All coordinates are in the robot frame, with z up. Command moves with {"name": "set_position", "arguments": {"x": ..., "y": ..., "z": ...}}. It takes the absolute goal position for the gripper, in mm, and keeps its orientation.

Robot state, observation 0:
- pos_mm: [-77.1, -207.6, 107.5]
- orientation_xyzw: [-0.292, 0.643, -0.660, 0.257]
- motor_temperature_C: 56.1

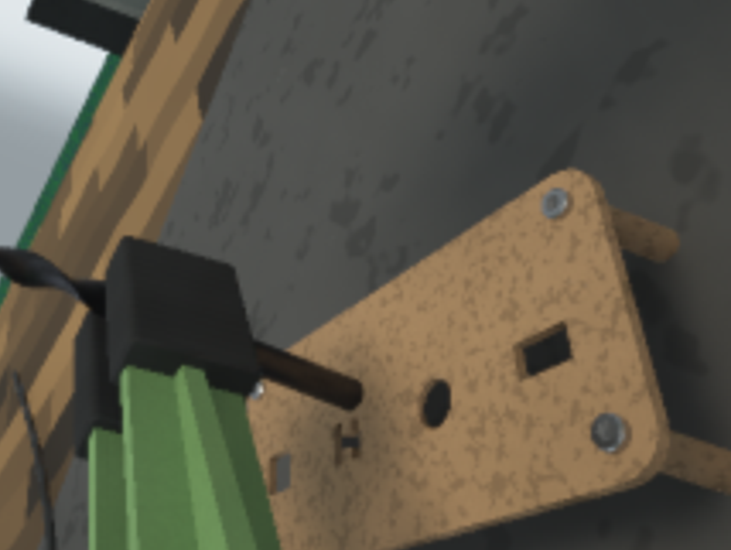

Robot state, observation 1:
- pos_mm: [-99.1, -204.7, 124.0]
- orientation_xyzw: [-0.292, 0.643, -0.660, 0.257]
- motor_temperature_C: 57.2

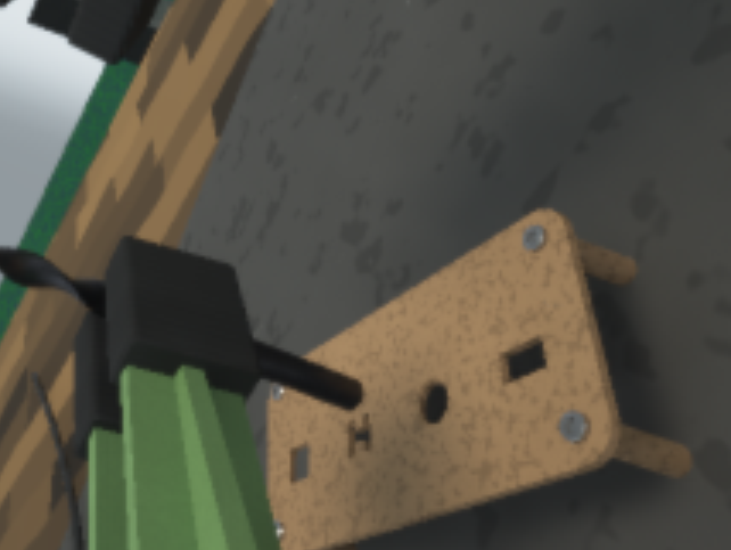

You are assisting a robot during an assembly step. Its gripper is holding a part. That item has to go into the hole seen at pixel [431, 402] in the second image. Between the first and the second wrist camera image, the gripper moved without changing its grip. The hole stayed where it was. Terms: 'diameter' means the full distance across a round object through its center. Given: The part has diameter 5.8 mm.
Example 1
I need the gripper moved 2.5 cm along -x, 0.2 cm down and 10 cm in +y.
{"name": "set_position", "arguments": {"x": -124.1, "y": -104.7, "z": 122.0}}
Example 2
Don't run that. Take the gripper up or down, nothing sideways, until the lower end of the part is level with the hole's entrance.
{"name": "set_position", "arguments": {"x": -99.1, "y": -204.7, "z": 106.5}}
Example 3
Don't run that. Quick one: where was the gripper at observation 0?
[-77.1, -207.6, 107.5]
